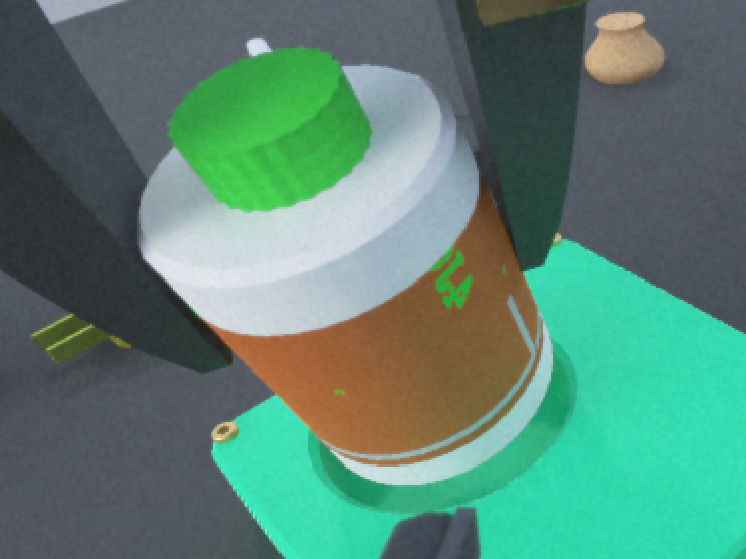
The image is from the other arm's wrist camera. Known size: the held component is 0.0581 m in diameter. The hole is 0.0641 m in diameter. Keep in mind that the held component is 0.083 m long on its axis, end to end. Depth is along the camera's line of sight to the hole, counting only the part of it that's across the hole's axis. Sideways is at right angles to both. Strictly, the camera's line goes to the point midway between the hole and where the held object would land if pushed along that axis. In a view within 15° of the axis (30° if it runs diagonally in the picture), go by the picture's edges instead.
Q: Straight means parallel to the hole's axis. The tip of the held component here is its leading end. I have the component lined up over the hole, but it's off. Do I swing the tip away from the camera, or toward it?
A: Toward the camera.
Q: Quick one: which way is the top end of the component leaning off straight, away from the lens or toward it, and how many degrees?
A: Toward the lens, 8°
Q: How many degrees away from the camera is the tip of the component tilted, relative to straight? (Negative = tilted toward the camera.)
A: 8°
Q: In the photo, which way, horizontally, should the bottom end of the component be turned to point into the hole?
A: Left
